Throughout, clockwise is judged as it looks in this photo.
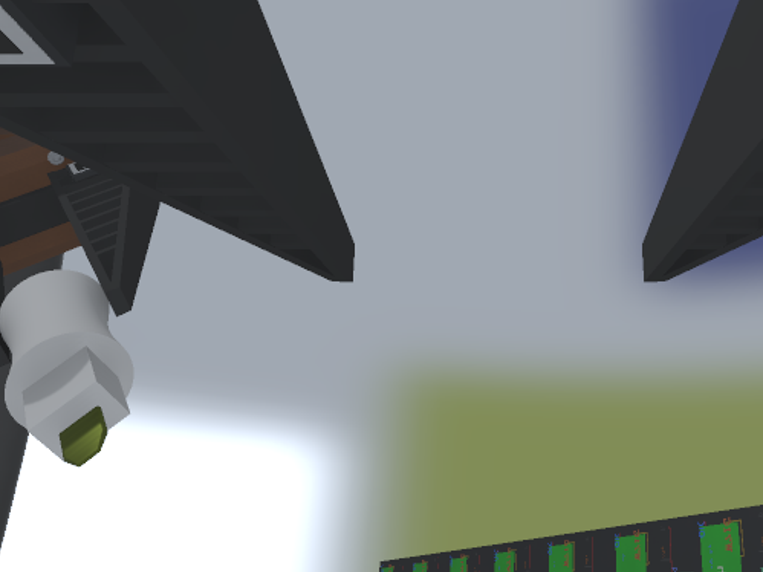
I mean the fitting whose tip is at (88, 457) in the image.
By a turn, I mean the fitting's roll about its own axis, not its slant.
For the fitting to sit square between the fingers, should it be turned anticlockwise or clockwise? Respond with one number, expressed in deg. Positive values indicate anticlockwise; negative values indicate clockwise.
-15

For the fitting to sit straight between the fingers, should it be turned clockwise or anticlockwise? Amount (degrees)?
15 degrees clockwise
